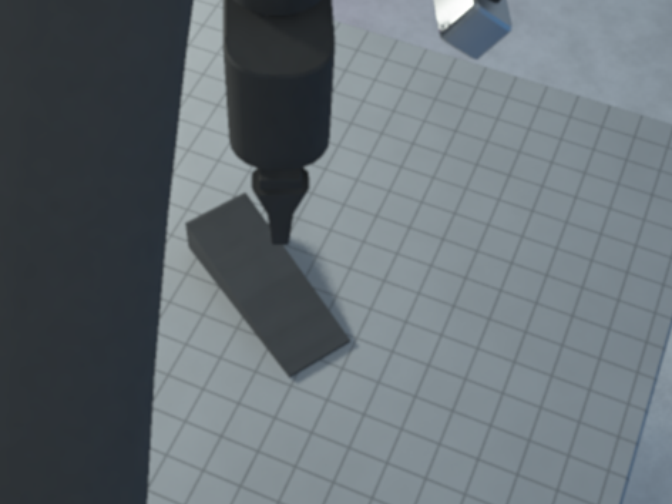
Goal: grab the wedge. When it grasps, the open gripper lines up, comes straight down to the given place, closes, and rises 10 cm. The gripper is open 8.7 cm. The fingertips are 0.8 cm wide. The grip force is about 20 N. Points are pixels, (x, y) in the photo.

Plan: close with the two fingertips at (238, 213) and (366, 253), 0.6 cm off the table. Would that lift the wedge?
No
